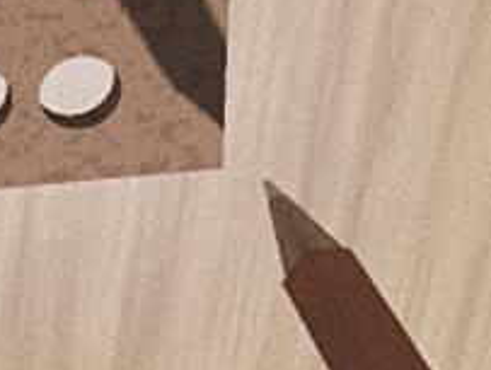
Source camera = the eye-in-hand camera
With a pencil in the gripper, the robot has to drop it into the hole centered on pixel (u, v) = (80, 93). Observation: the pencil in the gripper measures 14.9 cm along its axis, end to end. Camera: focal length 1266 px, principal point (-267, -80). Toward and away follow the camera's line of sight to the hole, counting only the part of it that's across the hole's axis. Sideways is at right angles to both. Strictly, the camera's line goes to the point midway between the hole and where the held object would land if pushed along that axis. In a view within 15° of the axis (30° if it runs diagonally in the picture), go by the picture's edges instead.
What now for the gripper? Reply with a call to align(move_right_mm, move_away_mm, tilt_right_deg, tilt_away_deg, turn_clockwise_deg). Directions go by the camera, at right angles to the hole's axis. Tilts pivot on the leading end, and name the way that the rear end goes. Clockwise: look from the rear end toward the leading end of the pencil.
align(-15.7, -23.6, 3, 6, 0)
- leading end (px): (267, 182)
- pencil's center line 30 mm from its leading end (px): (340, 305)
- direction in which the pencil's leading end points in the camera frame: [0.10, -0.30, 0.95]
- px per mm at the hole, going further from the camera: 6.0
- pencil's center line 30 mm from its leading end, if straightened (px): (364, 319)
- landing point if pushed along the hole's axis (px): (250, 159)
